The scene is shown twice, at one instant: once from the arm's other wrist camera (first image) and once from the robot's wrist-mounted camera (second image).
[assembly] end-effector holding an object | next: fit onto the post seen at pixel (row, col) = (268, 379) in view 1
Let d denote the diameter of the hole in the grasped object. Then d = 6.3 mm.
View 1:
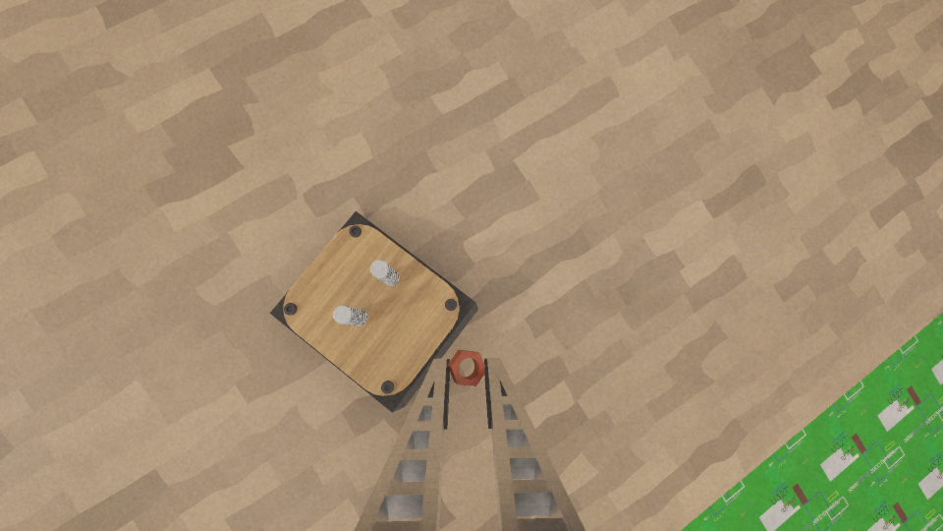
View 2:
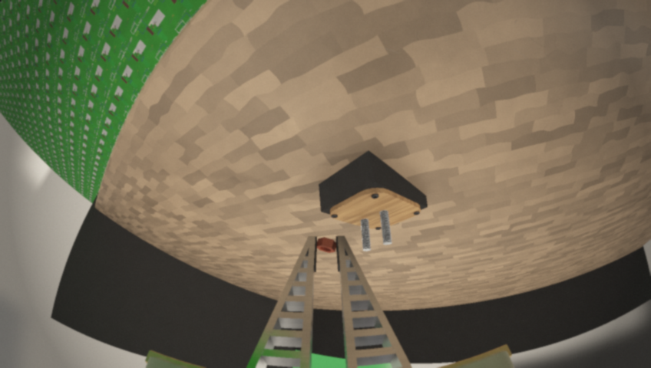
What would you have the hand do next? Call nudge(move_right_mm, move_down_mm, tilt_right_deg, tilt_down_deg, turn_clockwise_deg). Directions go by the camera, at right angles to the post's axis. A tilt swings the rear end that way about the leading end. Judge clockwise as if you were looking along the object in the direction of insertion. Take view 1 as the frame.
nudge(-27.4, -30.4, -16, -4, 0)
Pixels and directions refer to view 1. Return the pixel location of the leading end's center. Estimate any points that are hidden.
[464, 366]
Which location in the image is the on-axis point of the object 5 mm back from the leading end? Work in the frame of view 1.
[469, 368]
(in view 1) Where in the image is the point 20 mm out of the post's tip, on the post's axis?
[364, 256]
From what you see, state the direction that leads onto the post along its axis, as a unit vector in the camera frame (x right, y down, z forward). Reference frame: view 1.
[-0.01, 0.17, 0.99]
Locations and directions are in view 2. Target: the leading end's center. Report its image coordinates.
[327, 241]
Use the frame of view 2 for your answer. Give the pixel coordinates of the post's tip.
[366, 250]
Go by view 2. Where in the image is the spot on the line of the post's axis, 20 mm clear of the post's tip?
[368, 278]
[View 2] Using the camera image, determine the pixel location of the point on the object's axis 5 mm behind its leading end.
[325, 249]
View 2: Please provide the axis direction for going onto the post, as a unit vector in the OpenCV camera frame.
[-0.02, -0.87, 0.50]
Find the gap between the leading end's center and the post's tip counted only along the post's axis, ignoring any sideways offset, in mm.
1.6
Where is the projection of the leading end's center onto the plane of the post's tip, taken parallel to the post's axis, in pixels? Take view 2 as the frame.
[327, 238]
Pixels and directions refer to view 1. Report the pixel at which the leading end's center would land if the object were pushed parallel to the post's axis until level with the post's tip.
[464, 366]
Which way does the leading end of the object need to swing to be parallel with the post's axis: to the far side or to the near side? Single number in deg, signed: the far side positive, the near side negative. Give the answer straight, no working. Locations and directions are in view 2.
-6
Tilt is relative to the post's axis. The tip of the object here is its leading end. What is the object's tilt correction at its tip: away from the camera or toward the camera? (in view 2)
The tip needs 6° toward the camera.
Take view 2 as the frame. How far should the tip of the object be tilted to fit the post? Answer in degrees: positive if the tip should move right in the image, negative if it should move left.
-15°
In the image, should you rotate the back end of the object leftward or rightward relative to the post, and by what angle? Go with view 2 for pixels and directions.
Rightward, 15°
